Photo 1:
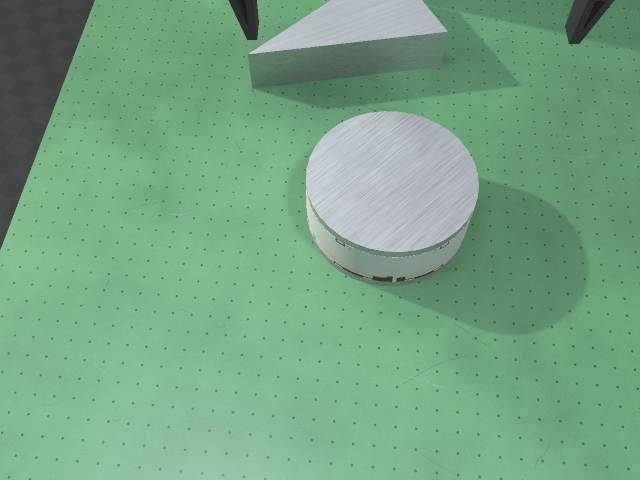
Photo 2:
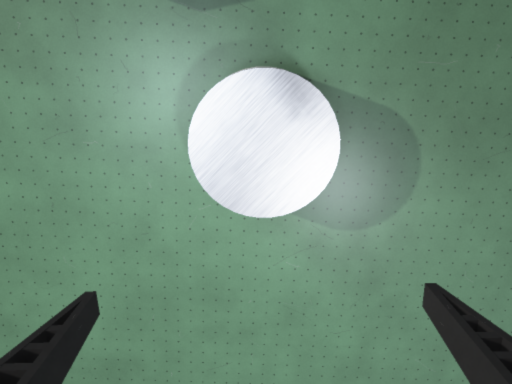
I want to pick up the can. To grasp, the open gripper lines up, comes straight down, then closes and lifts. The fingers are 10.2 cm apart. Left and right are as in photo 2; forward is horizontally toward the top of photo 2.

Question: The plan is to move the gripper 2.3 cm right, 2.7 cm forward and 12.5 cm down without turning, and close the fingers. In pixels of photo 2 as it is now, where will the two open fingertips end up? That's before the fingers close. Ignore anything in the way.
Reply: (209, 141) and (384, 136)

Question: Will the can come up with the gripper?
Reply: No

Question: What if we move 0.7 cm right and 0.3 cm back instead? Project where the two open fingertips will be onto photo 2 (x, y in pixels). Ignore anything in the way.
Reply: (122, 312) and (445, 304)

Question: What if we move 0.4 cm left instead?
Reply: (86, 302) and (412, 294)

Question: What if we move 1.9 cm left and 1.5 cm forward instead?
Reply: (29, 259) and (367, 250)

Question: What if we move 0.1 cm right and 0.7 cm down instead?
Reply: (109, 291) and (419, 283)

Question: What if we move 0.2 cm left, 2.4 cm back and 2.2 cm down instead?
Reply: (120, 325) and (387, 318)
